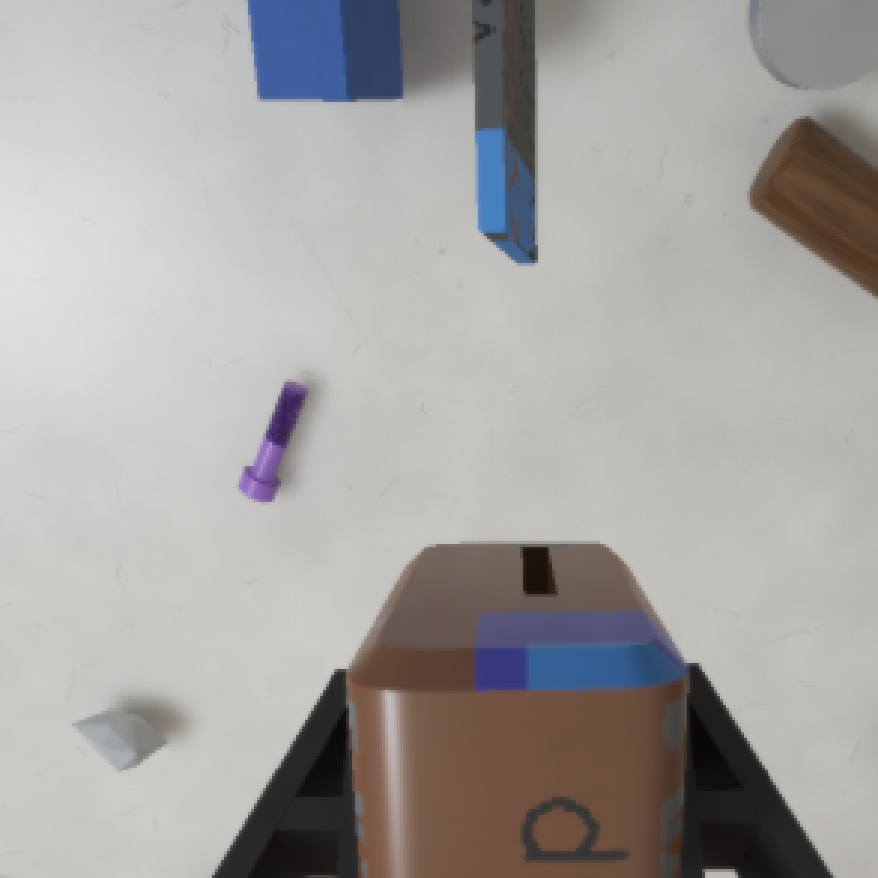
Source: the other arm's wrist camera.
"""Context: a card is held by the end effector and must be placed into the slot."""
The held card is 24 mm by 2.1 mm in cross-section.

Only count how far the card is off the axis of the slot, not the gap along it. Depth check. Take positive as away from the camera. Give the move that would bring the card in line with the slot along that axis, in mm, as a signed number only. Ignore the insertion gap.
-7
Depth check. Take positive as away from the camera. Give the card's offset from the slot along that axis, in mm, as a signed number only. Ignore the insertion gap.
+7
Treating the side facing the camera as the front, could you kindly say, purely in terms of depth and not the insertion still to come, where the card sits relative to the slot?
Behind it
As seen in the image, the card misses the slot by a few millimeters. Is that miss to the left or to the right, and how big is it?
To the left, 2 mm
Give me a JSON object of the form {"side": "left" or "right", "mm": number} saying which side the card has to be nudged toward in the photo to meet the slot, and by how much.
{"side": "right", "mm": 2}
